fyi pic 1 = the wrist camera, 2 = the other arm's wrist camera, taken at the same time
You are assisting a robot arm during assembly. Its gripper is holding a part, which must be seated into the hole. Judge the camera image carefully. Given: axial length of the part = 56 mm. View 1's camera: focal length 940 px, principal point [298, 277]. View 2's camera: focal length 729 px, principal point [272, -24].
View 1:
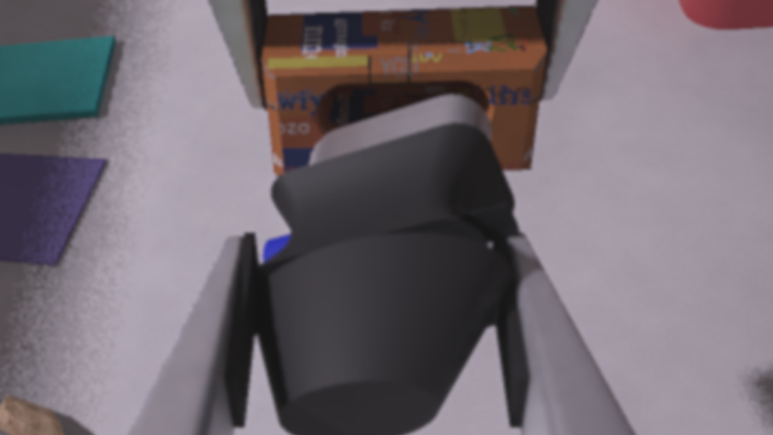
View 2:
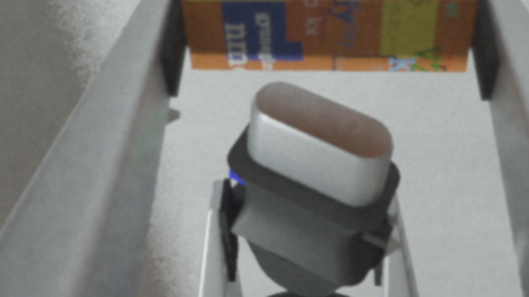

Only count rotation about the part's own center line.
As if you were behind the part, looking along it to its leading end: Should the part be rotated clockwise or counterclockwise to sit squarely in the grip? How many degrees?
clockwise, 23°

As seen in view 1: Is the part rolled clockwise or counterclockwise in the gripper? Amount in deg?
counterclockwise, 23°

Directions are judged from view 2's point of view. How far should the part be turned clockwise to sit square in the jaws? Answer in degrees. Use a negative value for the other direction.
-23

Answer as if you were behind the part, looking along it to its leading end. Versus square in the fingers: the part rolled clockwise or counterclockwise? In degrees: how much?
counterclockwise, 23°

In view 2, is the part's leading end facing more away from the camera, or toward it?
toward
